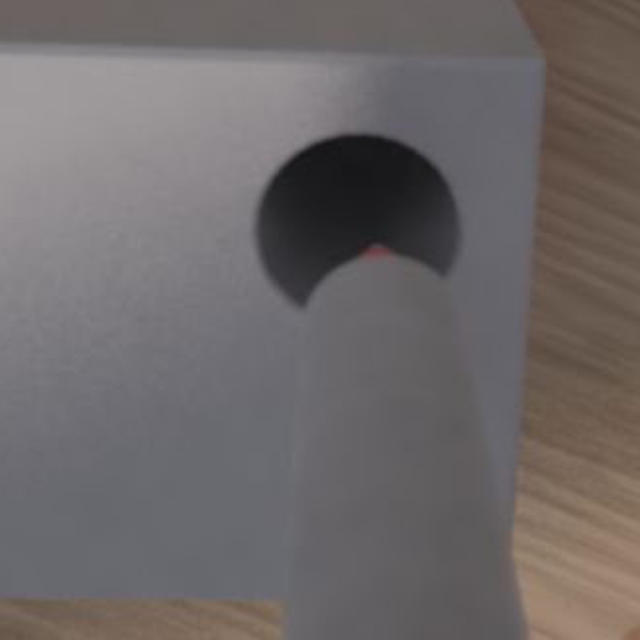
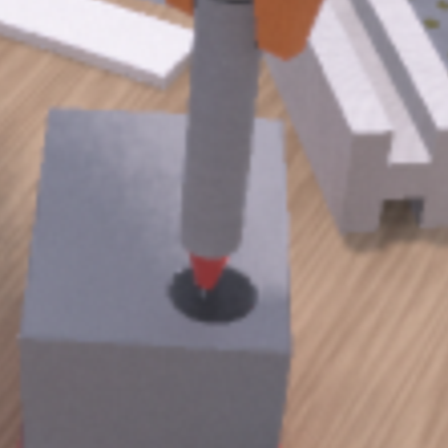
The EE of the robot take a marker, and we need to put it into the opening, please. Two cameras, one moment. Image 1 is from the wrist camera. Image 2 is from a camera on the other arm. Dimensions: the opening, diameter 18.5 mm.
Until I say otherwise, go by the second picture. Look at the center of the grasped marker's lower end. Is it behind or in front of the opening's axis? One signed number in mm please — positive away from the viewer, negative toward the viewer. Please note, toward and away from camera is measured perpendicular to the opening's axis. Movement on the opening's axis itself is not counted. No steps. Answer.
-1.8
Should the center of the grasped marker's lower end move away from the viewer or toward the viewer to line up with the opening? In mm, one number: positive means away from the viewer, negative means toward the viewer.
1.8
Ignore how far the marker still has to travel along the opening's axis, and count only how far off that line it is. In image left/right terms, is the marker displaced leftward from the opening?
Yes
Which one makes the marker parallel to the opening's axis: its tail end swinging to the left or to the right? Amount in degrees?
0.8 degrees left
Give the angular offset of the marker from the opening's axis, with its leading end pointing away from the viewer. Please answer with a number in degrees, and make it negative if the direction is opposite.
0.8
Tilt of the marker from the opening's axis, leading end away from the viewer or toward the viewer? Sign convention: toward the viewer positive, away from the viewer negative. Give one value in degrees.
-0.8
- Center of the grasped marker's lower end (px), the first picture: (377, 250)
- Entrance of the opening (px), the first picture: (358, 231)
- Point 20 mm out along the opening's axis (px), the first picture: (357, 330)
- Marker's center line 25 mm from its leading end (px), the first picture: (386, 381)
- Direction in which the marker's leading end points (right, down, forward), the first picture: [-0.06, -0.23, 0.97]
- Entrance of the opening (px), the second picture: (212, 292)
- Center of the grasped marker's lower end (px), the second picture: (204, 296)
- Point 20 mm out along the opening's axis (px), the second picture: (218, 219)
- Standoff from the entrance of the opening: 0.2 mm
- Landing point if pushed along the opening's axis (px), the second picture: (204, 297)
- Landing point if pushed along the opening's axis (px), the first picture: (377, 249)
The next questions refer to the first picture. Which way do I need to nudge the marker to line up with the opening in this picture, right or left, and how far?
Left, 1.7 mm
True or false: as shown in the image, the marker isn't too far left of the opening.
True
